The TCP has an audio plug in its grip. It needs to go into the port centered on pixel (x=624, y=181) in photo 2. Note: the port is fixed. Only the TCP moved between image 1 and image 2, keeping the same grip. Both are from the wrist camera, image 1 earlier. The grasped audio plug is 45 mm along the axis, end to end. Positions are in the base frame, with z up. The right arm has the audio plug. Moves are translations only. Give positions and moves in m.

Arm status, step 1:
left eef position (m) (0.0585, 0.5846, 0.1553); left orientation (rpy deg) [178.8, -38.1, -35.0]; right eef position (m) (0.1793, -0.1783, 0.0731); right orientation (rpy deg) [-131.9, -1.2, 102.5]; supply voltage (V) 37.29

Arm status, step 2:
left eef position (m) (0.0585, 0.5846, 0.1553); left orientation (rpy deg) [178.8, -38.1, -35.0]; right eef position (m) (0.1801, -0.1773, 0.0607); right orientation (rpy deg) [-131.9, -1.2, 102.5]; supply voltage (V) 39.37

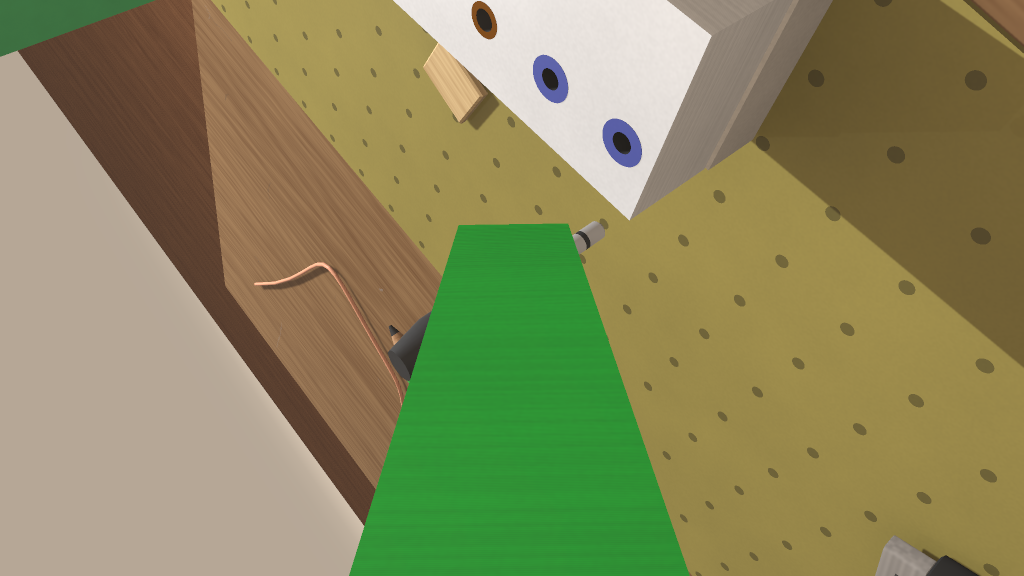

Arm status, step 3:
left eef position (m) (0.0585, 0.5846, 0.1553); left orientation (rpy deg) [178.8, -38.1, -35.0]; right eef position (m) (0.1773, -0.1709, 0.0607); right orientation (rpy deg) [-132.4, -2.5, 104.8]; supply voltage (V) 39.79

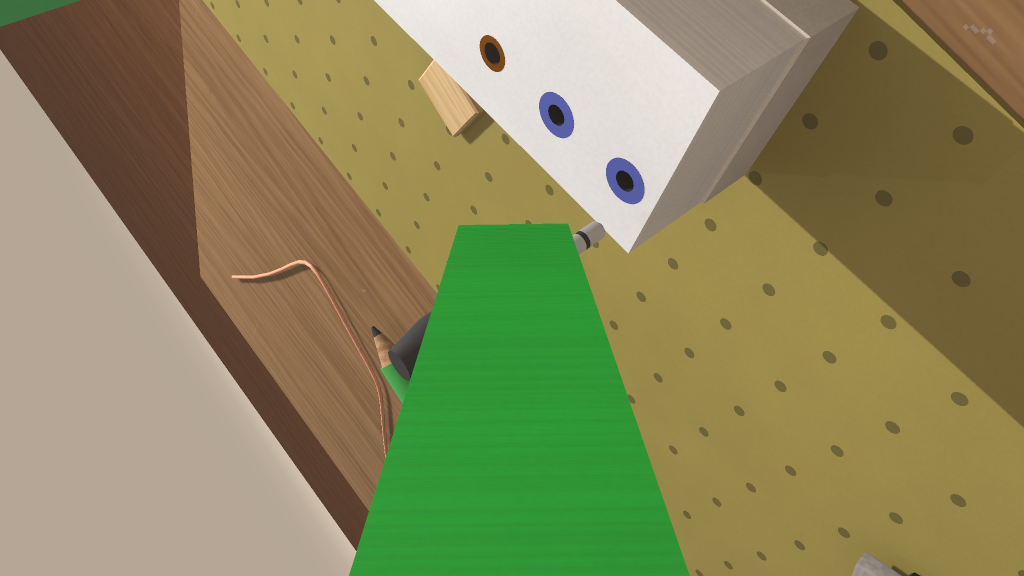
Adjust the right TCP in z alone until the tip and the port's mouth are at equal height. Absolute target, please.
(0.1773, -0.1709, 0.0561)
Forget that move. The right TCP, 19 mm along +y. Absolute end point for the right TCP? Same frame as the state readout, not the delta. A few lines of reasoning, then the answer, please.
Now at (0.1773, -0.1709, 0.0607)
Move by (0.0000, 0.0190, 0.0000)
x: 0.1773 + 0.0000 = 0.1773
y: -0.1709 + 0.0190 = -0.1519
z: 0.0607 + 0.0000 = 0.0607
So: (0.1773, -0.1519, 0.0607)
